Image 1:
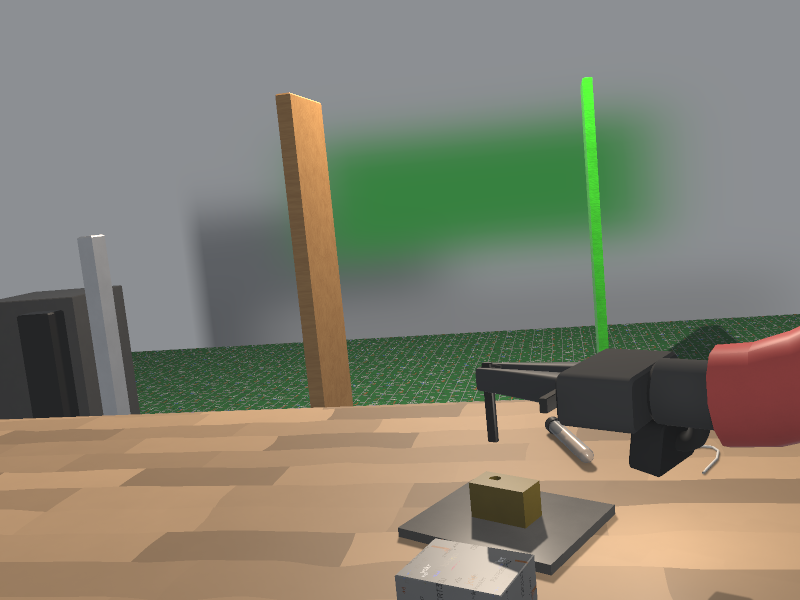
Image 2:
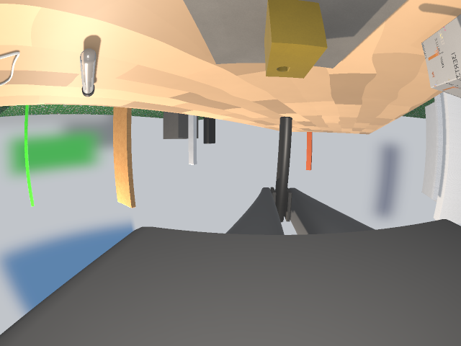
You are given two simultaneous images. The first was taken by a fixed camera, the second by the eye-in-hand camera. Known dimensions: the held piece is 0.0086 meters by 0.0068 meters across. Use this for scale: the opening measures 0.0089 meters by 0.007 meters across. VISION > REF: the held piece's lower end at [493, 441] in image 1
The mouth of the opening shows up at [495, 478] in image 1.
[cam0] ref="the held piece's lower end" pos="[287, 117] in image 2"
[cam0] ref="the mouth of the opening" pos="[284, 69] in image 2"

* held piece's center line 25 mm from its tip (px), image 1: [490, 410]
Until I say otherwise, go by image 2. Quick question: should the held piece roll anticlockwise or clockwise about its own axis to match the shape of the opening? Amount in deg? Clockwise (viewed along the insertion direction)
0°
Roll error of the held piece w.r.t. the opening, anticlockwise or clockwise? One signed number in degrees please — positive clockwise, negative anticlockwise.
0
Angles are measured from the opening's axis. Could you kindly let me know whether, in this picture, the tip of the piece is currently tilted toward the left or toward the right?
The tip is tilted toward the right.
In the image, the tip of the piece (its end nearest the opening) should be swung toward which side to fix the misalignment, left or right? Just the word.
left
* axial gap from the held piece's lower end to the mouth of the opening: 31 mm
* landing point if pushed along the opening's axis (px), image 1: [496, 478]
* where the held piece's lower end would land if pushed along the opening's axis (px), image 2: [285, 68]
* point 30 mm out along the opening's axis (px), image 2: [286, 115]
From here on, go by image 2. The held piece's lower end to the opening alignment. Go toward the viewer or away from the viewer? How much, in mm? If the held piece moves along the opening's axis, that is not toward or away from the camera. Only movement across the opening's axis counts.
1 mm away
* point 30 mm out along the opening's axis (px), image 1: [492, 442]
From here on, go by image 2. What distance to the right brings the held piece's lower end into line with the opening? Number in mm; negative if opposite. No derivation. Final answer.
-1
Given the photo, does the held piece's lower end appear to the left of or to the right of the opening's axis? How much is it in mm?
1 mm right
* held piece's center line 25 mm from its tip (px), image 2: [284, 159]
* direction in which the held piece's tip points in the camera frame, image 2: [0.04, -0.98, -0.18]
